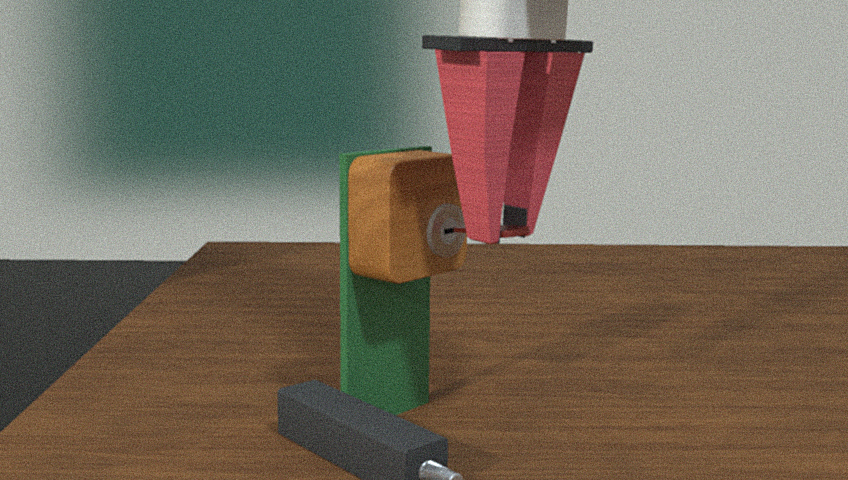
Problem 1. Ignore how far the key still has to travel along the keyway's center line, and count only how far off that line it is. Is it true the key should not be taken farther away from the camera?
No

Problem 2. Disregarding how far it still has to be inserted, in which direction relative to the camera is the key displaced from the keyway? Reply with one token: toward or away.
toward

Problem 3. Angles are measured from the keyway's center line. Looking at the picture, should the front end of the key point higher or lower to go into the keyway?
higher

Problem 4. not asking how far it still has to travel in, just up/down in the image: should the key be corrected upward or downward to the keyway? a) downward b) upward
a
